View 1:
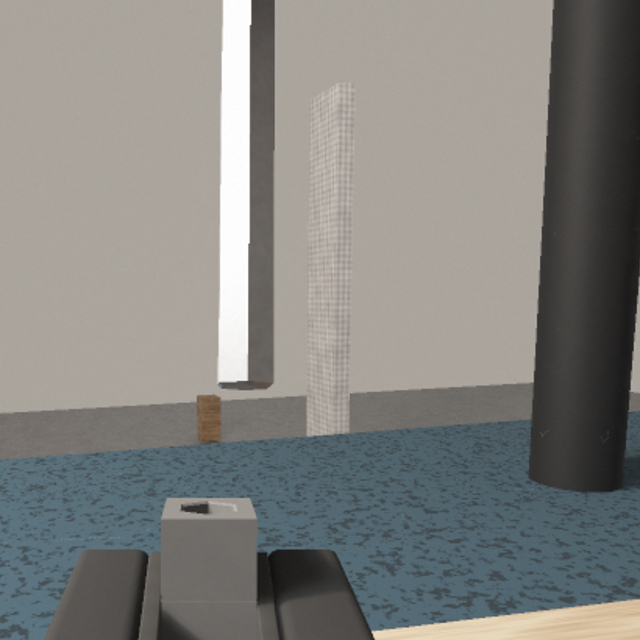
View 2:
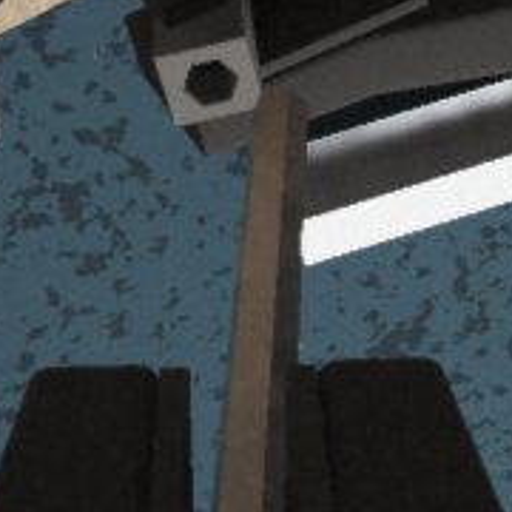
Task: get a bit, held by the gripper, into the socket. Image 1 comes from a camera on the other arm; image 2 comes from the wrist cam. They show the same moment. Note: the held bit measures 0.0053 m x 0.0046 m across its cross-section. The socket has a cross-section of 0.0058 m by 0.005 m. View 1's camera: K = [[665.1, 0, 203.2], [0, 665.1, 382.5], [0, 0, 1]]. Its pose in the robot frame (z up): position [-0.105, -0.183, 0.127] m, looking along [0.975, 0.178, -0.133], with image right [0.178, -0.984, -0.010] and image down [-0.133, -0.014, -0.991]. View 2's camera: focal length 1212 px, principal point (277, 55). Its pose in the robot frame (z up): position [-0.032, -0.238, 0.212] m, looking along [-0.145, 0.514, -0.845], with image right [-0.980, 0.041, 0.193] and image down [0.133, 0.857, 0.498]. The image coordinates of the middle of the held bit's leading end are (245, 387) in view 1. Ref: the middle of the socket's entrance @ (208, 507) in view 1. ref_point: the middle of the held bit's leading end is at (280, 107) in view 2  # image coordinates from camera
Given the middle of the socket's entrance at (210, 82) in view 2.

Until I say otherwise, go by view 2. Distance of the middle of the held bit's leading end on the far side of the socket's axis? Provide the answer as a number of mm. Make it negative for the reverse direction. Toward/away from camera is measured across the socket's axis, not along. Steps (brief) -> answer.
View 2: leading end at (280, 107), socket at (210, 82)
View 1: leading end at (245, 387), socket at (208, 507)
Let g be the gap along the axis, d the offset away from view 2's camera, and s the offset to the right in view 2
s ≈ 6.6 mm
In view 2 it looks 2.7 mm out along the axis: 0.54 g + 0.84 d - 0.04 s = 2.7
In view 1 it looks 10.2 mm out along the axis: 0.98 g + 0.03 d - 0.21 s = 10.2
Solving: g = 11.9 mm, d = -4.2 mm
So: -4.2
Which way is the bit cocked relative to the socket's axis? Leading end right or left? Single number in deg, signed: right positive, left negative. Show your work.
Leading end at (280, 107)
30 mm back along its center line: (263, 343)
If it were straight, that would be at (317, 338)
The difference has a component of 54.5 px left
At about 13.88 px/mm, that's 54.5 / 13.88 = 3.9 mm
Its back end leans asin(3.9 / 30) = 7° that way, so its leading end points right
So: 7
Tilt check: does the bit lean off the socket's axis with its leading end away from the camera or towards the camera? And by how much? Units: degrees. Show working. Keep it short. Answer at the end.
If it were straight, the bit would be seen about 34° from end-on
It's seen about 35° from end-on
Its back end leans 35 - 34 = 1° away from the camera, so its leading end points towards the camera
So: Towards, 1°
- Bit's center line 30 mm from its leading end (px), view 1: (247, 59)
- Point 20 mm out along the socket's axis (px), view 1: (208, 301)
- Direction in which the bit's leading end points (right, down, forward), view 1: [-0.01, 0.99, -0.10]
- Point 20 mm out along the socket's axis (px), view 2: (218, 203)
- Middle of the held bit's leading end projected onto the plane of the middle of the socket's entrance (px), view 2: (270, 42)
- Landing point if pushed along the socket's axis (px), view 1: (244, 524)
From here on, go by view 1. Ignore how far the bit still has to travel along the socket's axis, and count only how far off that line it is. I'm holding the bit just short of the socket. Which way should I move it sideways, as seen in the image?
Left.
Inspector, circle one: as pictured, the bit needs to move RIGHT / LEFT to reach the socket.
Left
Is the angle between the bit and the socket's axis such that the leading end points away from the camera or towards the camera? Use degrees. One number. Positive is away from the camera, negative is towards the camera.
-7
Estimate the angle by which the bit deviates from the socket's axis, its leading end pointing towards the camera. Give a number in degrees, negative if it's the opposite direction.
7
